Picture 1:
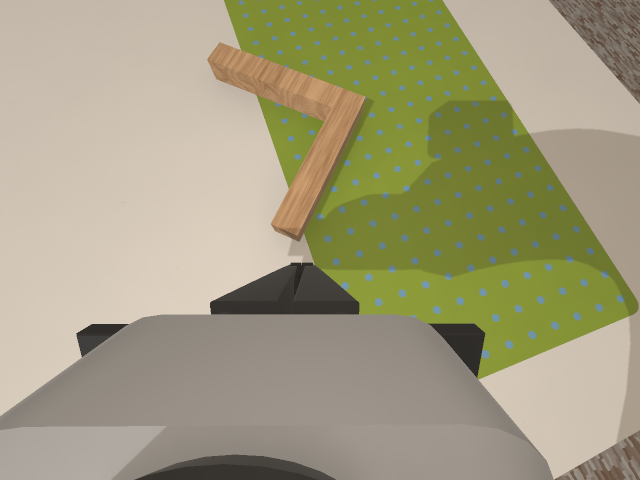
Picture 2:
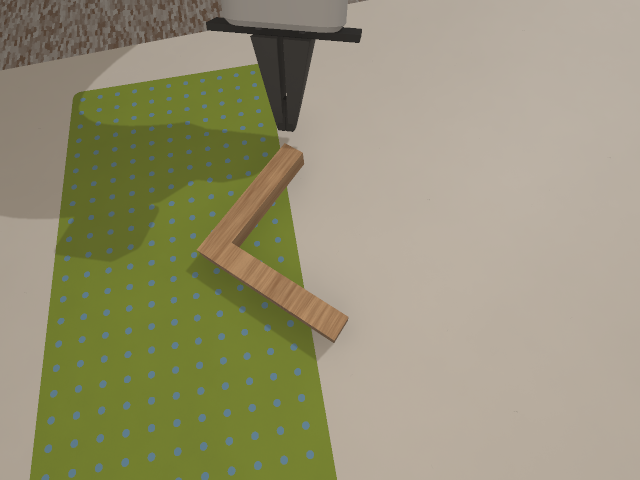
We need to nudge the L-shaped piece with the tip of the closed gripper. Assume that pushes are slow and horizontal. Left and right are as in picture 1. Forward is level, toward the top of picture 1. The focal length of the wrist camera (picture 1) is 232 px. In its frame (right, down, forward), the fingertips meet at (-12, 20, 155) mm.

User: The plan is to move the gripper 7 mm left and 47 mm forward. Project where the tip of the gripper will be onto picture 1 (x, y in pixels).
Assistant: (292, 203)

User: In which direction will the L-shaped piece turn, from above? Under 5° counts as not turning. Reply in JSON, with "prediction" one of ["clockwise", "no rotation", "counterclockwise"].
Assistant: {"prediction": "no rotation"}
